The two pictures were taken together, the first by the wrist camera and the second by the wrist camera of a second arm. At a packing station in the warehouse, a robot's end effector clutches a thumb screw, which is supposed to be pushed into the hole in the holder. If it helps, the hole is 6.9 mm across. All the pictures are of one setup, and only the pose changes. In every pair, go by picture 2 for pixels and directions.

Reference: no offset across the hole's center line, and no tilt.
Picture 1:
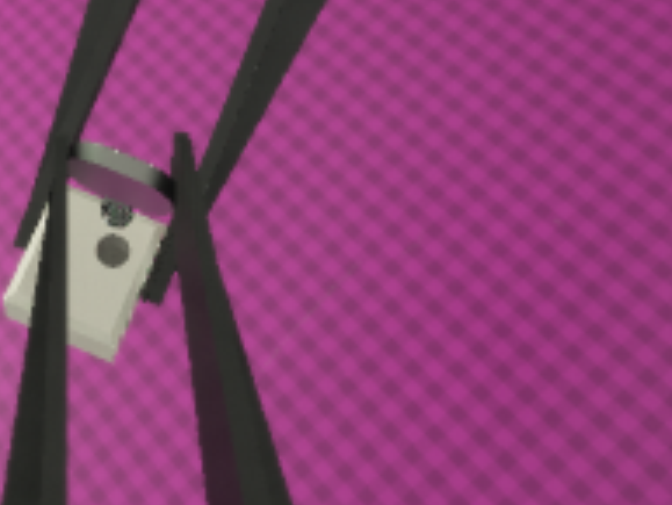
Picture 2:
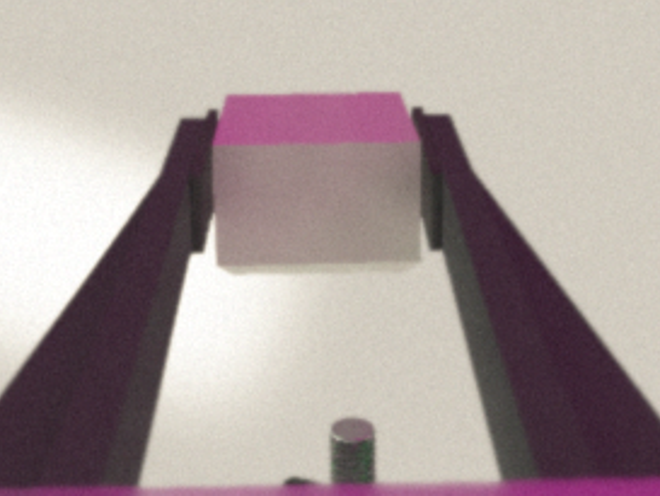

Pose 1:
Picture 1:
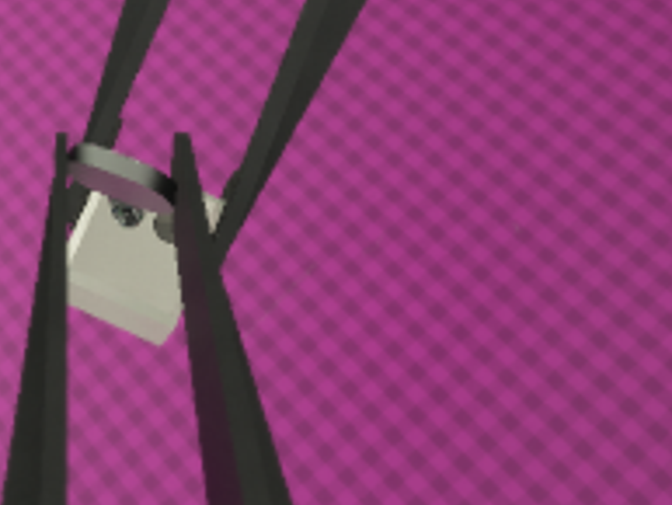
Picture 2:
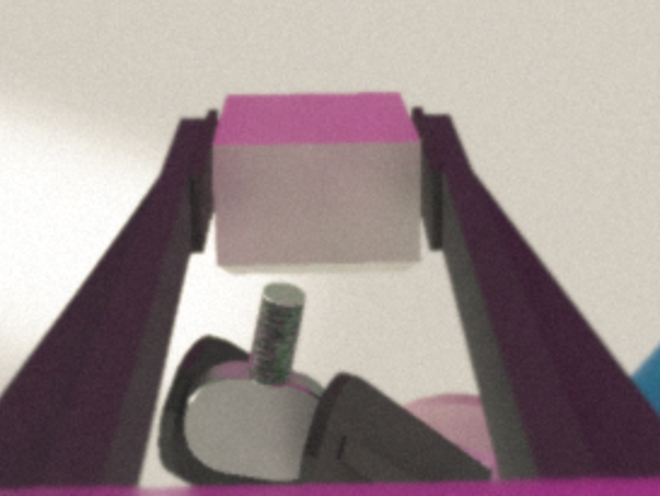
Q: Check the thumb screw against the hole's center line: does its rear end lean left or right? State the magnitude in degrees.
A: 11 deg left
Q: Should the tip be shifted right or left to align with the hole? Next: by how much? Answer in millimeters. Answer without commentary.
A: 8.4 mm right
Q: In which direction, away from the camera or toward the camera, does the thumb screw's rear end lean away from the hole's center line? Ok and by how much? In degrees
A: 6 deg away
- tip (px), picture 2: [284, 292]
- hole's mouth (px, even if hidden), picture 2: [350, 249]
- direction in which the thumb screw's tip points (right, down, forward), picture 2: [0.18, -0.97, -0.17]

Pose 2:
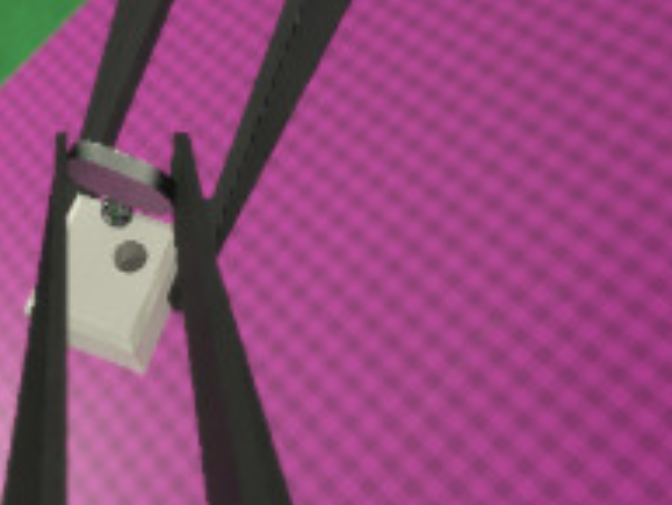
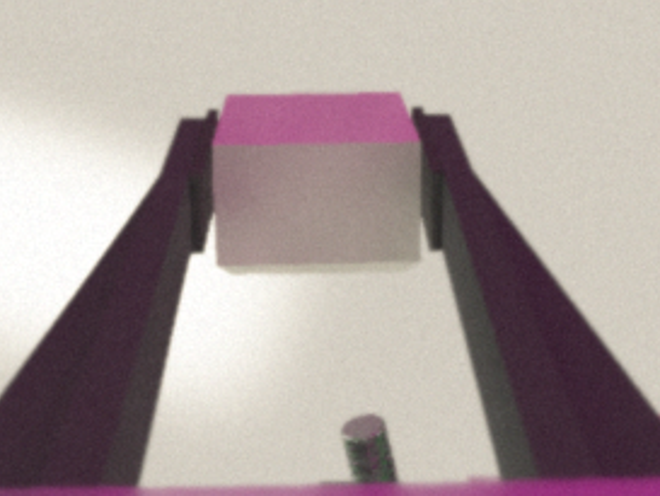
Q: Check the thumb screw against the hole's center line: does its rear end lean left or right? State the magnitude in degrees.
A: 12 deg right
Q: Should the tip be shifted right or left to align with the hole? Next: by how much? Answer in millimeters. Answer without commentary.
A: 1.3 mm left
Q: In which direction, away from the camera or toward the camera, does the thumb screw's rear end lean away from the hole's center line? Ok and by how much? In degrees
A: 1 deg away
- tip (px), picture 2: [362, 425]
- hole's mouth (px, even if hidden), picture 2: [350, 249]
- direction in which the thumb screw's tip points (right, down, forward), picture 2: [-0.23, -0.97, -0.10]

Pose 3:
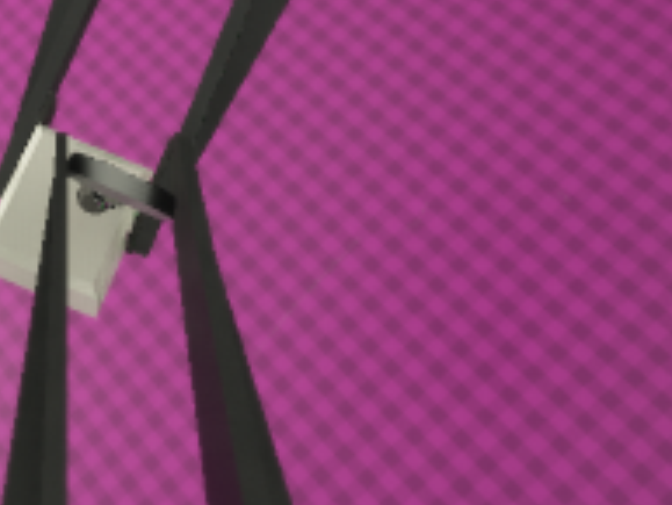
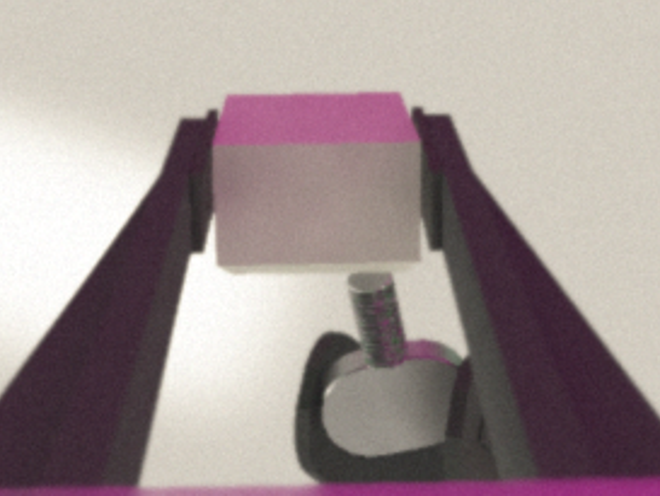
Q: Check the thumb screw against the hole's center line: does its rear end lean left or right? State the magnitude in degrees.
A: 10 deg right
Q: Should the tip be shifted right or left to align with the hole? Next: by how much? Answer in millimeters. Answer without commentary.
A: 2.3 mm left
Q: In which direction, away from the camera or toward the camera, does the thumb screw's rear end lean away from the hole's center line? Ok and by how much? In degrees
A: 13 deg away
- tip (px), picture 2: [369, 276]
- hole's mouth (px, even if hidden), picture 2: [350, 249]
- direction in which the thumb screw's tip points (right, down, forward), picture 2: [-0.20, -0.93, -0.30]

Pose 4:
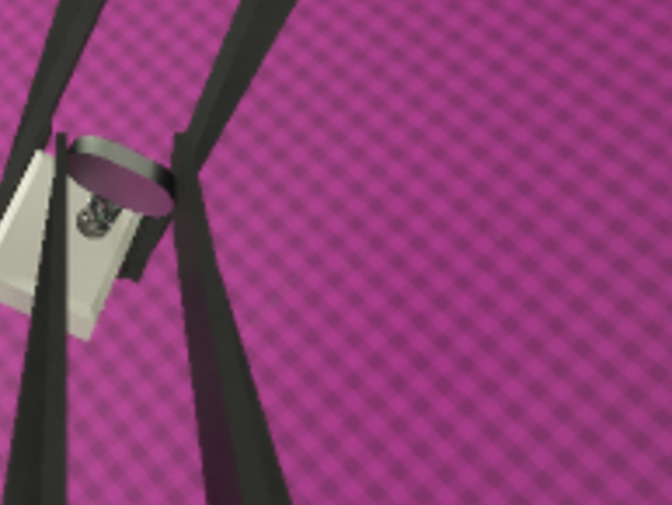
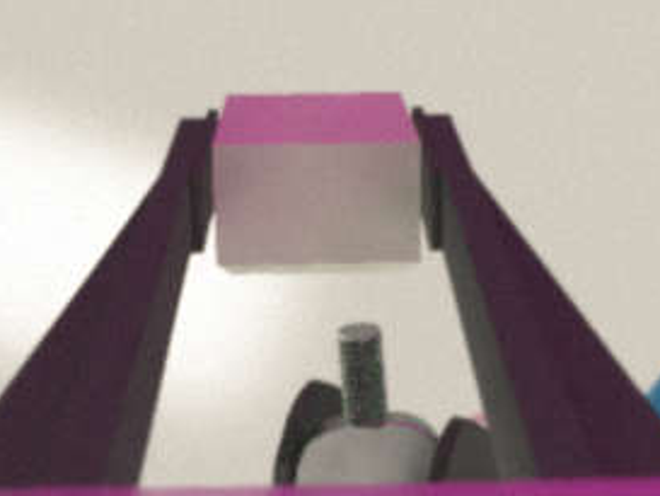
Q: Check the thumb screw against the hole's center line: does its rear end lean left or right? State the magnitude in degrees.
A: 4 deg right
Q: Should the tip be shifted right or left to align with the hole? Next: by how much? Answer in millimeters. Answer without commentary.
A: 0.9 mm left
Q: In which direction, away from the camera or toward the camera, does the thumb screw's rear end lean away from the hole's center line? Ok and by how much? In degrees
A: 4 deg toward
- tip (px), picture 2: [358, 329]
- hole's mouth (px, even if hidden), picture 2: [350, 249]
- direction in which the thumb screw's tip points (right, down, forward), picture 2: [-0.09, -1.00, -0.01]

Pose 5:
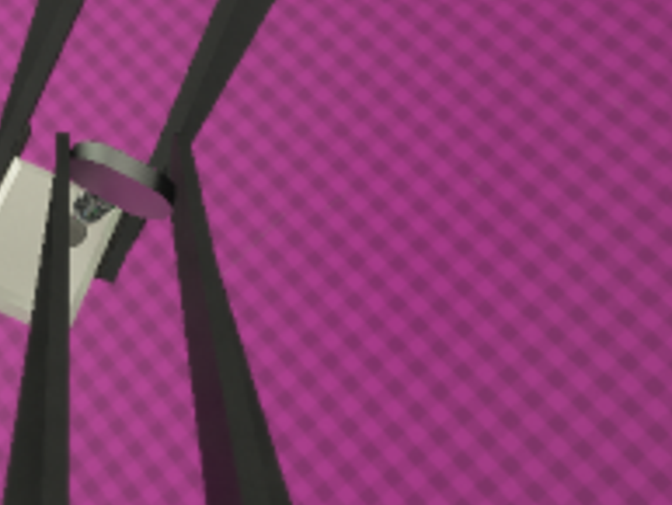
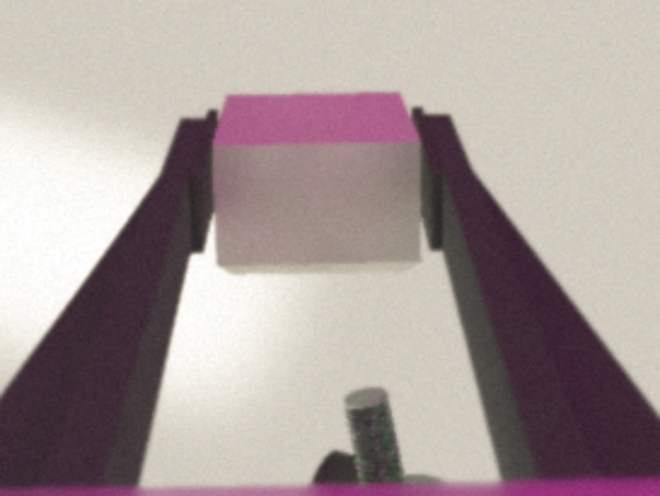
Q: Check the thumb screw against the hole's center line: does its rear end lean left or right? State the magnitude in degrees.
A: 11 deg right
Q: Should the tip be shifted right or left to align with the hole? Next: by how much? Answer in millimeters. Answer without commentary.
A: 1.6 mm left
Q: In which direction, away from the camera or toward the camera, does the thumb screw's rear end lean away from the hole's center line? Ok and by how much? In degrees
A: 5 deg toward
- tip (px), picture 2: [364, 396]
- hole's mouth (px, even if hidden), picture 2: [350, 249]
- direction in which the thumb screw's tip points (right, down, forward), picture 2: [-0.20, -0.98, 0.01]
